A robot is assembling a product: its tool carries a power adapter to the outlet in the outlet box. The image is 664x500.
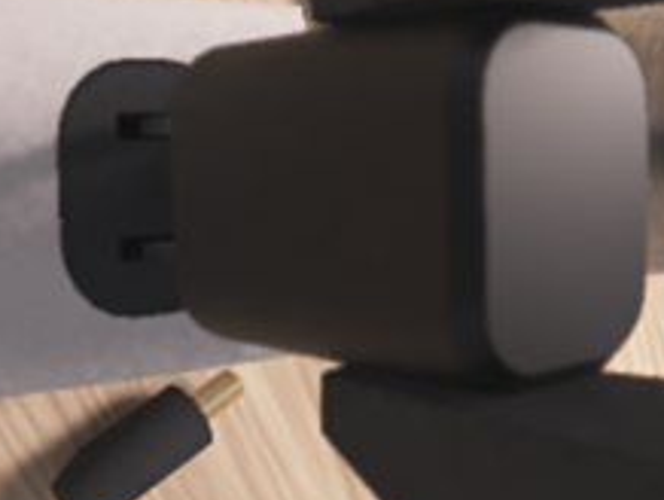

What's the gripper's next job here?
It's lined up and straight, so slide it straight in.
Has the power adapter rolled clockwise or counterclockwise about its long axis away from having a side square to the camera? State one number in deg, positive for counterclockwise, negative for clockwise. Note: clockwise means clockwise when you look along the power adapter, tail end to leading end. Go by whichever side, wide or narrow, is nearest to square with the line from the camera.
3.2
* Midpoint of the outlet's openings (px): (151, 187)
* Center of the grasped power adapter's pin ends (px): (166, 187)
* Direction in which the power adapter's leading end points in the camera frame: [-0.54, -0.02, 0.84]
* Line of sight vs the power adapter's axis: 31.3 deg
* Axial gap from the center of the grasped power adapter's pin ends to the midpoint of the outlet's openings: 2.2 mm
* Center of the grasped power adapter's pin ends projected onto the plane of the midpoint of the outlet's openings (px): (155, 187)
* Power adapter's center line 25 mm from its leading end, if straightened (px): (319, 189)
